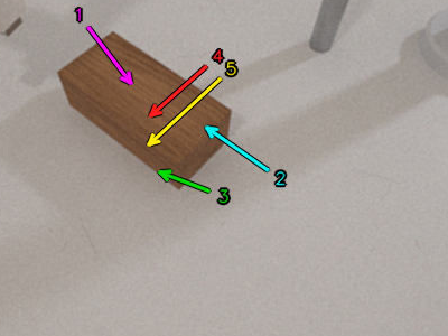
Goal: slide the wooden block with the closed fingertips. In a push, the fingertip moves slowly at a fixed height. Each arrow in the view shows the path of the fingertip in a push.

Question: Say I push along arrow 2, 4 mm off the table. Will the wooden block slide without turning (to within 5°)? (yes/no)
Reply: no

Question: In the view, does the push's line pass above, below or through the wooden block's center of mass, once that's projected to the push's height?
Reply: Above it

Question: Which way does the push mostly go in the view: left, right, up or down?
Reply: left

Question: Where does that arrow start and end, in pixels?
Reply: From (267, 170) to (207, 127)
